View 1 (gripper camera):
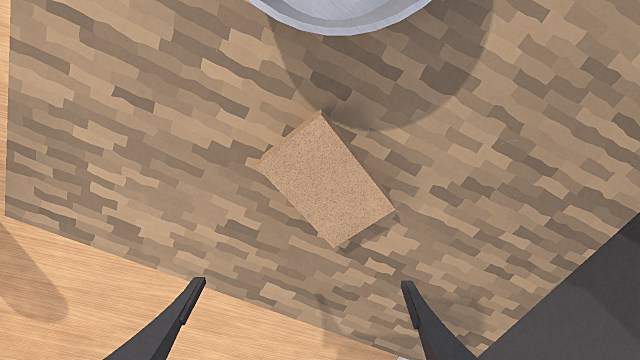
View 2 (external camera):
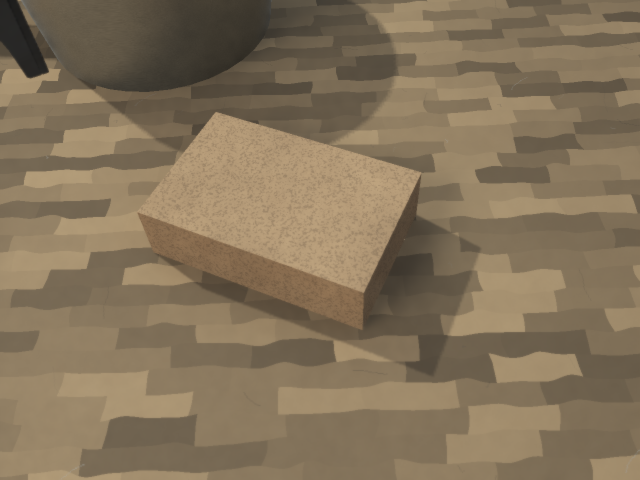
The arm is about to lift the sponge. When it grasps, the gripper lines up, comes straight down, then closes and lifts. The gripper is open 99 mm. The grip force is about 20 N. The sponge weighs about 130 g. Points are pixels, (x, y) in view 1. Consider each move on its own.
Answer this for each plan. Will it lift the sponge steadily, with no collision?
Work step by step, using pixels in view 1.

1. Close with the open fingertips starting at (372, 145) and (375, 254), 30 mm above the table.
Way in: clear.
Between the pads: nothing. They close 3 mm short of it.
Answer: No.

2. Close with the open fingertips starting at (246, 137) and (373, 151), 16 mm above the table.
Way in: clear.
The fingers overlap it by 11 mm from their tips.
They meet a corner or a slope.
That's too steep for friction to hold.
Answer: No.

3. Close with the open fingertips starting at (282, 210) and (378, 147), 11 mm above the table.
Way in: clear.
The fingers overlap it by 16 mm from their tips.
Width at the pads: 63 mm
Once gripped, the pads press on it head-on.
Weight: about 130 g
Center of mass: (327, 181), 1 mm horizontally from the middle of where it's gripped
The pads can hold that.
Answer: Yes.

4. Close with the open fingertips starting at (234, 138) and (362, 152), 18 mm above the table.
Way in: clear.
The fingers overlap it by 10 mm from their tips.
They meet a corner or a slope.
That's too steep for friction to hold.
Answer: No.

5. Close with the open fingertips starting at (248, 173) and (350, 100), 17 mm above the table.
Way in: clear.
The fingers overlap it by 10 mm from their tips.
Width at the pads: 62 mm
Once gripped, the pads press on it head-on.
Weight: about 130 g
Center of mass: (327, 181), 44 mm horizontally from the middle of where it's gripped
The pads can hold that.
Answer: Yes.

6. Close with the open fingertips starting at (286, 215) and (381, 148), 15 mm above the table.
Way in: clear.
The fingers overlap it by 12 mm from their tips.
Width at the pads: 62 mm
Once gripped, the pads press on it head-on.
Weight: about 130 g
Center of mass: (327, 181), 4 mm horizontally from the middle of where it's gripped
The pads can hold that.
Answer: Yes.

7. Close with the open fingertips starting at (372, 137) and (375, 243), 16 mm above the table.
Way in: clear.
The fingers overlap it by 12 mm from their tips.
They meet a corner or a slope.
That's too steep for friction to hold.
Answer: No.

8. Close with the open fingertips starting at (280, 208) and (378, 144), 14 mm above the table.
Way in: clear.
The fingers overlap it by 13 mm from their tips.
Width at the pads: 62 mm
Once gripped, the pads press on it head-on.
Weight: about 130 g
Center of mass: (327, 181), 3 mm horizontally from the middle of where it's gripped
The pads can hold that.
Answer: Yes.
